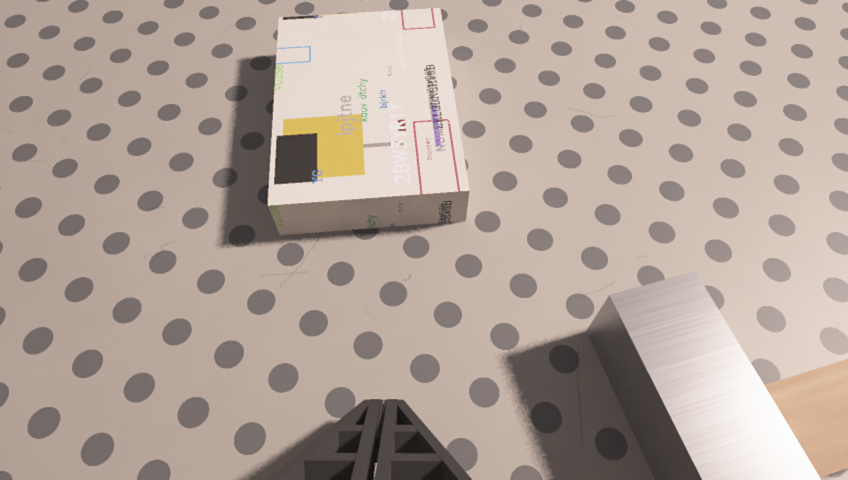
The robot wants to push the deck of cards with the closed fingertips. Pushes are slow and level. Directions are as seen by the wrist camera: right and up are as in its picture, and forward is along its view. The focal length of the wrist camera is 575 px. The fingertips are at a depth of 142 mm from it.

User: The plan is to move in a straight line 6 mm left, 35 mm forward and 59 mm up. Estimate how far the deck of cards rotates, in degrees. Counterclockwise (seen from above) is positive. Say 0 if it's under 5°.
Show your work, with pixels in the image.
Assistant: The push goes from [384, 410] to [372, 186].
In the image, it goes mostly up.
The center of mass is at [366, 112].
The push's line passes through the center of mass.
Pushing up, through the center of mass, slides it with almost no turn.
Answer: 0
